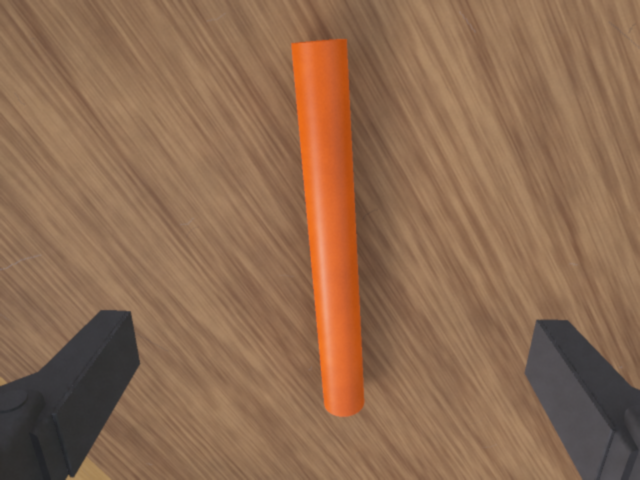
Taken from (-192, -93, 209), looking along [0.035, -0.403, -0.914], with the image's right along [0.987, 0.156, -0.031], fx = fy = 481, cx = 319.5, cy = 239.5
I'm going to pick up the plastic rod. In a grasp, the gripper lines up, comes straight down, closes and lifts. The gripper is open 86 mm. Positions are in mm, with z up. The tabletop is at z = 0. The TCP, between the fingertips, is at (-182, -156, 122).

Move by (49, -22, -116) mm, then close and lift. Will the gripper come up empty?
Yes

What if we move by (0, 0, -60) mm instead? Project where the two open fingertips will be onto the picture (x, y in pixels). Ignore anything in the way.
(204, 231) and (462, 236)

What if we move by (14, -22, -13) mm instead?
(208, 387) and (537, 395)

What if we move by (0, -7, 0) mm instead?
(136, 363) and (519, 373)

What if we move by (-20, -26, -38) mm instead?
(119, 325) and (394, 331)

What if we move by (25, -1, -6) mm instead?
(250, 342) and (623, 350)

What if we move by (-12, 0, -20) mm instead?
(119, 284) and (454, 291)
